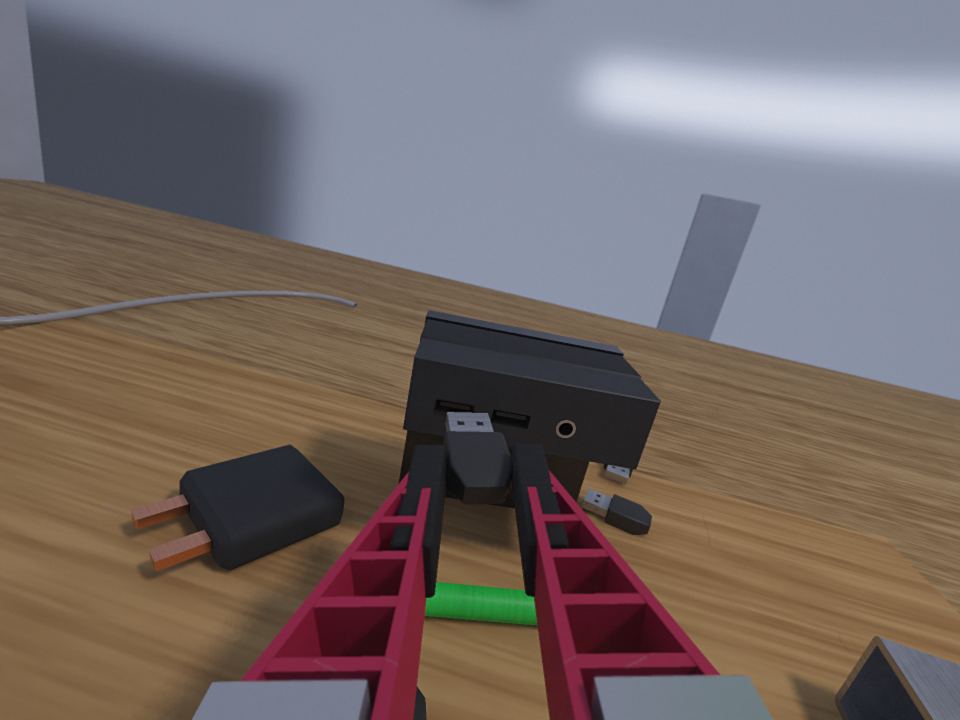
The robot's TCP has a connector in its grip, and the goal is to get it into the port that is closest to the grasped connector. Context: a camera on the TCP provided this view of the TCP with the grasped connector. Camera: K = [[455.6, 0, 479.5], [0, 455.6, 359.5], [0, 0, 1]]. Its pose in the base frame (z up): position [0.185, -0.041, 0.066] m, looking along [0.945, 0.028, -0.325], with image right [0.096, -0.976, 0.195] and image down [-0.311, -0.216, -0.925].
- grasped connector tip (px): (466, 418)
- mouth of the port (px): (454, 409)
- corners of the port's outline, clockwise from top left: (436, 399), (474, 406), (471, 419), (434, 412)
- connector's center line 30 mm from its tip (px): (483, 491)
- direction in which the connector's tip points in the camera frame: [-0.15, -0.44, 0.89]
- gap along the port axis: 14.4 mm
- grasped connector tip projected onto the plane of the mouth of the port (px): (467, 398)
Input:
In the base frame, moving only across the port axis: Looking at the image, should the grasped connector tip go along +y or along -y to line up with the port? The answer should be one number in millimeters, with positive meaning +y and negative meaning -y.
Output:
3.4
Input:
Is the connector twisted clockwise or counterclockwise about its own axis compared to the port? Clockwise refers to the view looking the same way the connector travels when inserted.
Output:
counterclockwise
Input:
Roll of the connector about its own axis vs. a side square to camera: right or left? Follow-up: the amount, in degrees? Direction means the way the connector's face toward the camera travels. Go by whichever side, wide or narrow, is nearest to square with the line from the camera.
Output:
right, 18 deg
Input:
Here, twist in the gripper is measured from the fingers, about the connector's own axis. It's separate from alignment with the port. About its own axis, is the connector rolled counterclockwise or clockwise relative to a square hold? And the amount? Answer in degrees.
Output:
clockwise, 8 deg
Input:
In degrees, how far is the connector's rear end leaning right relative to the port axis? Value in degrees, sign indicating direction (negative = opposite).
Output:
9
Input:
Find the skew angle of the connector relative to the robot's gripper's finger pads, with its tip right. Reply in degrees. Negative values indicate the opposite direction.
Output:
-8
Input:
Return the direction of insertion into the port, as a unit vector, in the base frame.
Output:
[0.99, 0.10, 0.00]
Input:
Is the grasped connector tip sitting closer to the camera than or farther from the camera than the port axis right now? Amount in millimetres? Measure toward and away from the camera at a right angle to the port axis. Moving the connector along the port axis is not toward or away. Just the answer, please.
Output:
closer, 4.3 mm
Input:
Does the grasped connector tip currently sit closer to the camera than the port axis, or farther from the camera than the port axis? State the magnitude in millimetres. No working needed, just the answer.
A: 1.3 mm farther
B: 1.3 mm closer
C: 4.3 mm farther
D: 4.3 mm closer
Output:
D
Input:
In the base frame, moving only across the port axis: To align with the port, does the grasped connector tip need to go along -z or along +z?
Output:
-z
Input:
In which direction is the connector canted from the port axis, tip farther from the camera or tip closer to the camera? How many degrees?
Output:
closer, 6 deg
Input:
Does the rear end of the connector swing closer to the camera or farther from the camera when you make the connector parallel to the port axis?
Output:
closer
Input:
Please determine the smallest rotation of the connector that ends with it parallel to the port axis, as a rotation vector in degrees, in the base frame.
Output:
[-1, 5, -10]
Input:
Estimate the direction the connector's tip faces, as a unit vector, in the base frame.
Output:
[0.96, 0.27, 0.09]
